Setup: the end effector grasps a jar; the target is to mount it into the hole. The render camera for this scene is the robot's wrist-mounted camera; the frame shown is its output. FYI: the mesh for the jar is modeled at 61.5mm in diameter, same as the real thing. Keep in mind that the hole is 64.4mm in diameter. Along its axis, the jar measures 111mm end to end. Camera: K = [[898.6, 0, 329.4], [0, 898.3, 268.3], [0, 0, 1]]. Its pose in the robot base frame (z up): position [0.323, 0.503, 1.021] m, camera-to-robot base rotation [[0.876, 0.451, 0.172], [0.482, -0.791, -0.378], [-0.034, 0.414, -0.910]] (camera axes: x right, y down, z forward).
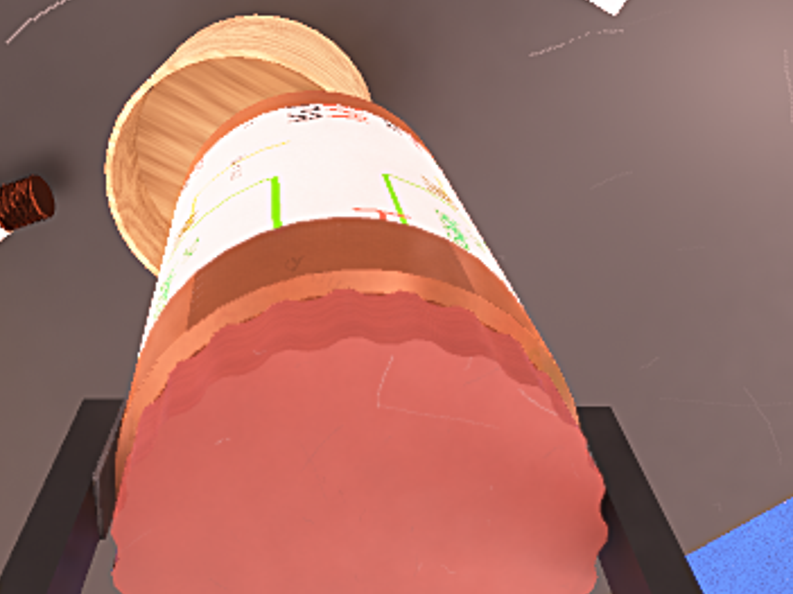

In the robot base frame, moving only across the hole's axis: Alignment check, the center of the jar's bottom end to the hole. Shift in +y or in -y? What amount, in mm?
7.3 mm -y

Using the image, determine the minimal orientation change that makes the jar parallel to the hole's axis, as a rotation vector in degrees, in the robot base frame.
[3, -5, 0]

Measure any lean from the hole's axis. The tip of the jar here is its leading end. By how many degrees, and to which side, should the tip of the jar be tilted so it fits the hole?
5.6° to the right

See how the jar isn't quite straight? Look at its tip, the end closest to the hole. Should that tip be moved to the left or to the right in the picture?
Right

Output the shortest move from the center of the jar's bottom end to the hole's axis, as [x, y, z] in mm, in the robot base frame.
[-17.3, -7.3, 0.0]

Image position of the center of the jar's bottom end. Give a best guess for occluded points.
(313, 221)

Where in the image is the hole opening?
(241, 187)

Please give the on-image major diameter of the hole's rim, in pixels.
262

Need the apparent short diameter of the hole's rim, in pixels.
243

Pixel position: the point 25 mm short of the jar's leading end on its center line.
(319, 264)

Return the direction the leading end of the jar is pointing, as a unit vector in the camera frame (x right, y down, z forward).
[-0.07, -0.40, 0.91]

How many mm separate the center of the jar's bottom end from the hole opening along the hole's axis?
17.3 mm

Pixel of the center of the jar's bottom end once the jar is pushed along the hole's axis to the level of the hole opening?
(316, 195)

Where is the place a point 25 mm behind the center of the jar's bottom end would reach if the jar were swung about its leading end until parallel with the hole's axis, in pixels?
(306, 265)
